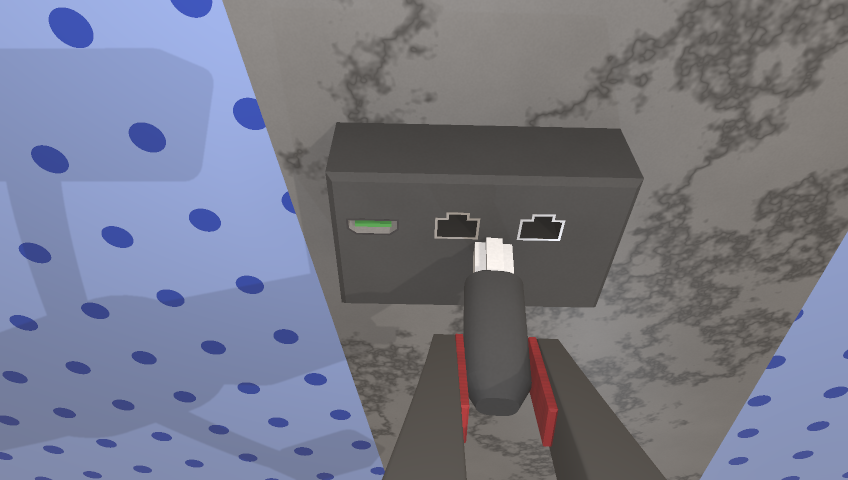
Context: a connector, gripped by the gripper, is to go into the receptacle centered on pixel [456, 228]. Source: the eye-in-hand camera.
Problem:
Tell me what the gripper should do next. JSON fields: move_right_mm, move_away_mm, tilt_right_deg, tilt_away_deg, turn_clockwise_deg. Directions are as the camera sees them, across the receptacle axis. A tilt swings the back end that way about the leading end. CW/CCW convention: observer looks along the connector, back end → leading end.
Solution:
{"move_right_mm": -10.4, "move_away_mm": -10.1, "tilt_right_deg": 4, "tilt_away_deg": 1, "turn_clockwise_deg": -1}

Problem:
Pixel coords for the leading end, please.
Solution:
[492, 250]

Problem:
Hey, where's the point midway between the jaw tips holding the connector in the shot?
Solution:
[493, 351]

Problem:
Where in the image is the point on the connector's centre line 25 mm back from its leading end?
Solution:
[494, 311]

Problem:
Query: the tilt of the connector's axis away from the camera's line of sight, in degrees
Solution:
44.4

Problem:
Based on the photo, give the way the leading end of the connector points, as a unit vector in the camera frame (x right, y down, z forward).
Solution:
[0.07, -0.69, 0.72]

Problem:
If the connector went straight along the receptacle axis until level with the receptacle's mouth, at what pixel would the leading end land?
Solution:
[492, 248]
